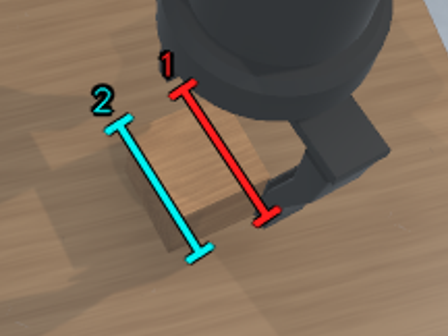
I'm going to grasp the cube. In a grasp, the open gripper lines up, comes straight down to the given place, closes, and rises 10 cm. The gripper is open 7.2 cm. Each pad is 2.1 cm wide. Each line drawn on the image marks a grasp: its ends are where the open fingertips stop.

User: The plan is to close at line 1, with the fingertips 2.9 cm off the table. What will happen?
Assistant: It's held firmly, and lifts cleanly.
